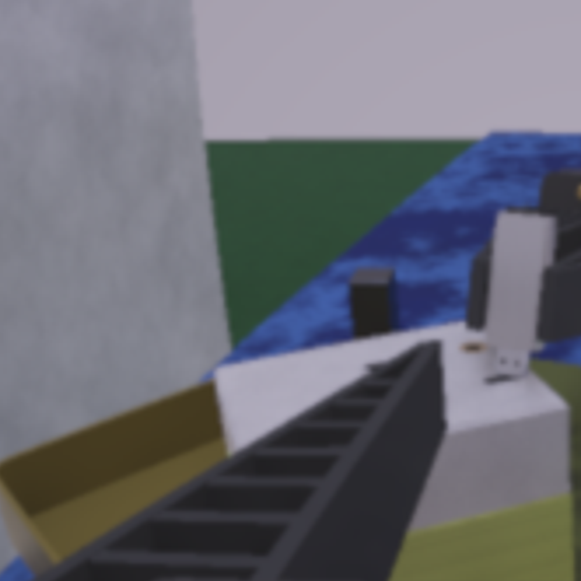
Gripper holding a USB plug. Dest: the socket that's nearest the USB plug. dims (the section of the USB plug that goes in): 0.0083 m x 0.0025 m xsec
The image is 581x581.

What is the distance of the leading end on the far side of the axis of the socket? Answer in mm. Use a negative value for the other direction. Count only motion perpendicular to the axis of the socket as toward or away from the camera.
-2
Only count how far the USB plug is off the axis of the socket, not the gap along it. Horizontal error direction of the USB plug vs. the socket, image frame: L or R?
R
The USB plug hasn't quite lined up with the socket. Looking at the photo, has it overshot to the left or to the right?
It has overshot to the right.
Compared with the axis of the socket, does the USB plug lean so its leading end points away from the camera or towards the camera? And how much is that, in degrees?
Towards, 16°
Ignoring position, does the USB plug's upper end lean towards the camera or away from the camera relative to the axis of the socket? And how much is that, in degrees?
Away, 16°
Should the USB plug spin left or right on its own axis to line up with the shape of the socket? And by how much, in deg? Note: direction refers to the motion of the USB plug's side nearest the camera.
Hard to tell from this view: somewhere between 14° right and 64° right. A closer look or another angle would help.
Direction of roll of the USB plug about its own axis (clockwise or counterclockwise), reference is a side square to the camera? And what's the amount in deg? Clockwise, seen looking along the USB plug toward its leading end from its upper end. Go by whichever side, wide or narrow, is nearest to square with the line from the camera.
Can't tell exactly from this view: somewhere between 56° clockwise and 7° clockwise. A closer look or another angle would help.
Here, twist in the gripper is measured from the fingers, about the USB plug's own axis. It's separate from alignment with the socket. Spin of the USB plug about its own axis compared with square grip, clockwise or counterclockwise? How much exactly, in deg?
Hard to tell from this view: somewhere between 45° clockwise and 5° counterclockwise. I'd look again from closer, or from another side.
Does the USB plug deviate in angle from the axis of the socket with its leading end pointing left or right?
Left
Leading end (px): (510, 374)
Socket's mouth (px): (502, 378)
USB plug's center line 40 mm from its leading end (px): (527, 216)
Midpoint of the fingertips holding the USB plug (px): (510, 300)
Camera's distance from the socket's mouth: 26.0 cm
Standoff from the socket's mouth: 2 mm
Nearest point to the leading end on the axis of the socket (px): (502, 371)
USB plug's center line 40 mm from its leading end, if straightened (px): (505, 222)
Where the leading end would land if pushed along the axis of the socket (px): (510, 382)
